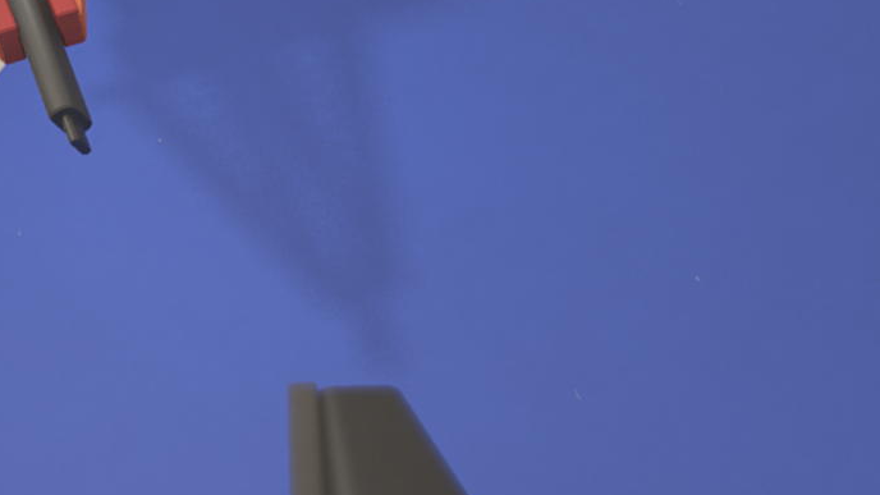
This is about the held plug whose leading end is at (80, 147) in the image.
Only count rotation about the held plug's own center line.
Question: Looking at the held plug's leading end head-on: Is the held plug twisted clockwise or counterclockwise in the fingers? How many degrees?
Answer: Counterclockwise, 19 deg
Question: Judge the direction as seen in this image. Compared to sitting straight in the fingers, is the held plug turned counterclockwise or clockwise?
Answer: Counterclockwise
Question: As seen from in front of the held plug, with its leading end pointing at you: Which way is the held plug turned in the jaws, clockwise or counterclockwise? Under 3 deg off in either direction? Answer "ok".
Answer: Counterclockwise
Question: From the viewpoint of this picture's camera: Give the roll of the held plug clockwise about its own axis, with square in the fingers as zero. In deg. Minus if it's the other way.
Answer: -19
